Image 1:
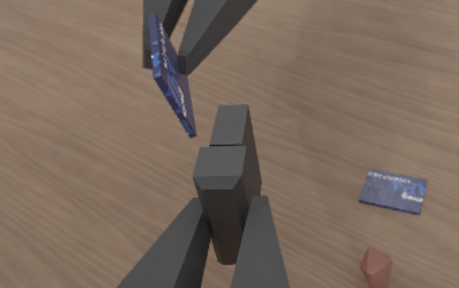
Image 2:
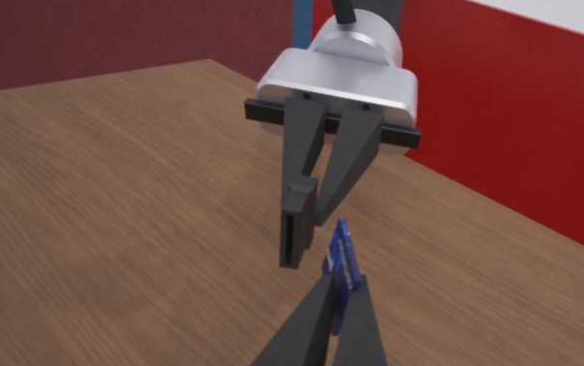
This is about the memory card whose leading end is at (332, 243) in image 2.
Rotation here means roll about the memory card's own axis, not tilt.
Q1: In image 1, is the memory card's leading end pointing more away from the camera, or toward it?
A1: toward

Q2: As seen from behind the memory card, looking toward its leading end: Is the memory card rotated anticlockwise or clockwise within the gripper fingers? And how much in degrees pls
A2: 26.0° clockwise
